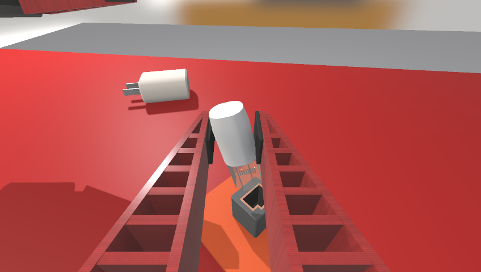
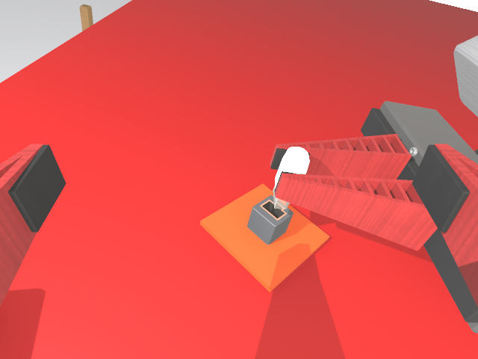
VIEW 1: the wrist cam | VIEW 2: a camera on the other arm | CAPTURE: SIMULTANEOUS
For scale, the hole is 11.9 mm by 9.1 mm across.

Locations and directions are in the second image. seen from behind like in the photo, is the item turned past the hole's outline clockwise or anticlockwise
clockwise
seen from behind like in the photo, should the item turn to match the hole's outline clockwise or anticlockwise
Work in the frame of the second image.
anticlockwise
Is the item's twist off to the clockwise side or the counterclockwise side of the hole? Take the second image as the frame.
clockwise
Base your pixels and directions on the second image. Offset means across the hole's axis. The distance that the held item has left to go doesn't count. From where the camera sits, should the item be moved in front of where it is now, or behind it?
behind
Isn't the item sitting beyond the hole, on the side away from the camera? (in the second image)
No
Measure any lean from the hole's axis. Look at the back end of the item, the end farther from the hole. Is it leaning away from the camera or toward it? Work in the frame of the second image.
Toward it
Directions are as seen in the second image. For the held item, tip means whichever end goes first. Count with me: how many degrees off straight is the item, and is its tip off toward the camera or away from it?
14 degrees, away from the camera.
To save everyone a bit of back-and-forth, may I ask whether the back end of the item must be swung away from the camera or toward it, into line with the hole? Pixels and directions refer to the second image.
Away
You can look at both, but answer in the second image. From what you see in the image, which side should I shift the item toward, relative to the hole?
The left
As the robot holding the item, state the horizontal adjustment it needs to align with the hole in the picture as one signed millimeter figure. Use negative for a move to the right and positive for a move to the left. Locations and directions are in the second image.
+1.3 mm
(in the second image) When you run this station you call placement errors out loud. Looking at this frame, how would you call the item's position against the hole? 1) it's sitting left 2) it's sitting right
2
